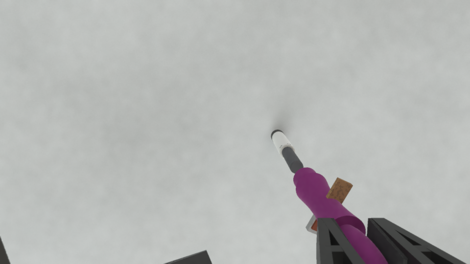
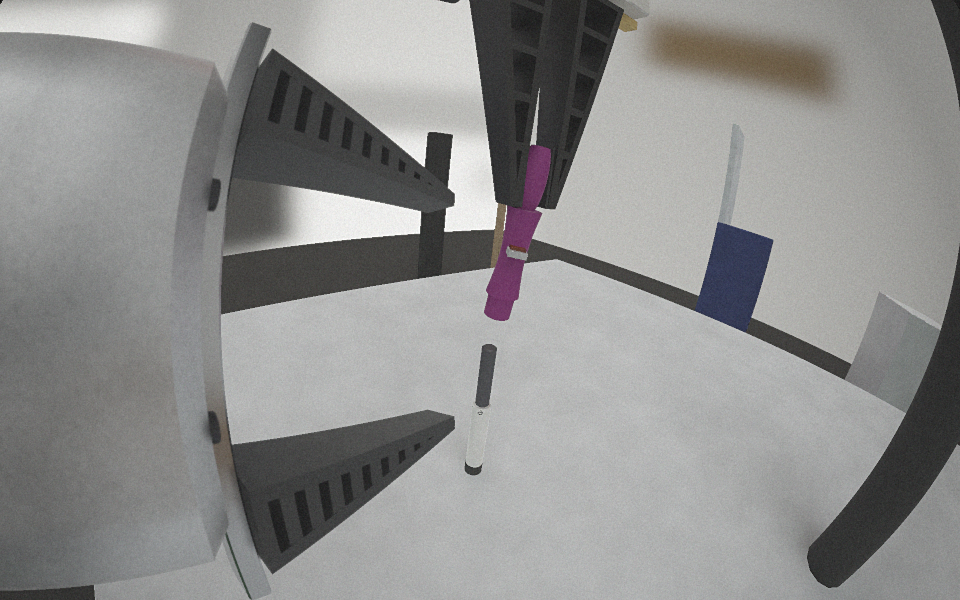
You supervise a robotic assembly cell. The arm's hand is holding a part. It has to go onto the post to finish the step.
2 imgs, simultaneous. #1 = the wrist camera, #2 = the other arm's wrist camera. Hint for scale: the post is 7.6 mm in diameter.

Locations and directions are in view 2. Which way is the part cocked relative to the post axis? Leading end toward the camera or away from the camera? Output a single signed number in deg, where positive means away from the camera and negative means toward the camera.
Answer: 1
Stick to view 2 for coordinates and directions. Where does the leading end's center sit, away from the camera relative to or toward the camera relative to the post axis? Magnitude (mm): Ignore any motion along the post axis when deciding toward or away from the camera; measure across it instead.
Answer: 0 mm
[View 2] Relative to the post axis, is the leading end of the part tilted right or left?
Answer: Left
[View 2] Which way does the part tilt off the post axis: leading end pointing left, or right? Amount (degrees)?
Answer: Left, 7°
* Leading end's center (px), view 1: (305, 178)
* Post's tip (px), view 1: (296, 167)
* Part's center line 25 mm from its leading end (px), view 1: (321, 201)
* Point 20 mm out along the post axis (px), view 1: (303, 179)
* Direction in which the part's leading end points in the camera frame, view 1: [-0.09, -0.27, 0.96]
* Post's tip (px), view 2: (489, 346)
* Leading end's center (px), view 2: (496, 314)
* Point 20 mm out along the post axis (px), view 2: (494, 309)
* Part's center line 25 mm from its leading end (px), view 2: (509, 265)
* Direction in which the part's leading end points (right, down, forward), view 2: [-0.22, 0.88, 0.41]
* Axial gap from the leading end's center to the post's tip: 17 mm
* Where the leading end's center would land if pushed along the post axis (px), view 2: (492, 346)
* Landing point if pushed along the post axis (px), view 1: (298, 168)
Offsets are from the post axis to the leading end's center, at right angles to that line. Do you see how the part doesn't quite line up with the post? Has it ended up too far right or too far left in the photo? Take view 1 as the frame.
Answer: It's ended up too far right.
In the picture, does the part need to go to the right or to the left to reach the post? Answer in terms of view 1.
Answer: It needs to go to the left.
